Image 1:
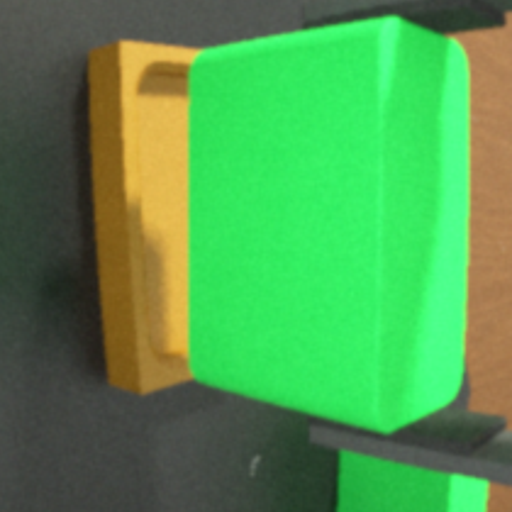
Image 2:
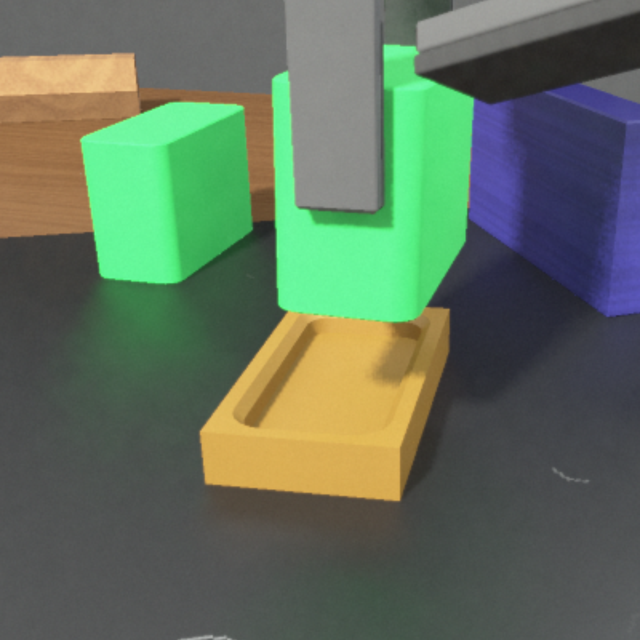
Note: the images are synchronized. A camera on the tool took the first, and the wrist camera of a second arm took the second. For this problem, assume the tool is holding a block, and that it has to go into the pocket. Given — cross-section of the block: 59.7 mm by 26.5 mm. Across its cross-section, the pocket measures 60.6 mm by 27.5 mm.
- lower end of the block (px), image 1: (240, 217)
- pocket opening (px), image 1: (198, 213)
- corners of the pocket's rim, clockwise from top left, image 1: (141, 68), (235, 76), (248, 338), (158, 364)
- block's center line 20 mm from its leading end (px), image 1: (325, 221)
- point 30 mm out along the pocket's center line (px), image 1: (308, 212)
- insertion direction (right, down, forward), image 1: [-0.77, -0.01, 0.63]
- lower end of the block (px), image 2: (381, 269)
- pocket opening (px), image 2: (340, 362)
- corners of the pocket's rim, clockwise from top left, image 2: (312, 308), (425, 315), (377, 432), (235, 421)
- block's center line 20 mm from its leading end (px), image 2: (383, 170)
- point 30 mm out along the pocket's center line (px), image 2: (336, 225)
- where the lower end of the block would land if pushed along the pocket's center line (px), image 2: (382, 365)
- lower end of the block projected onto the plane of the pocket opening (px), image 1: (166, 216)

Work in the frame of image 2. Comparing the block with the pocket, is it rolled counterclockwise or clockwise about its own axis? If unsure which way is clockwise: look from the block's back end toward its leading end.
clockwise

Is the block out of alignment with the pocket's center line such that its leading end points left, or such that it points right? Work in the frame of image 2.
left

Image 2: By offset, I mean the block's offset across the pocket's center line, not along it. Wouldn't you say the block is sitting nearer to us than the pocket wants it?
Yes

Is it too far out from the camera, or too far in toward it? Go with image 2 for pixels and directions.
Too far in toward the camera, 1.8 mm.

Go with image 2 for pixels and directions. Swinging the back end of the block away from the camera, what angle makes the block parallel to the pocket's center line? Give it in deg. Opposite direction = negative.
-1.4

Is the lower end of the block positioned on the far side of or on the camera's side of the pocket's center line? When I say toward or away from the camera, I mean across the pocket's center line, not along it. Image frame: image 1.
camera's side

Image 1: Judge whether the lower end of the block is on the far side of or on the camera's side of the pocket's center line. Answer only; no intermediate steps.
camera's side
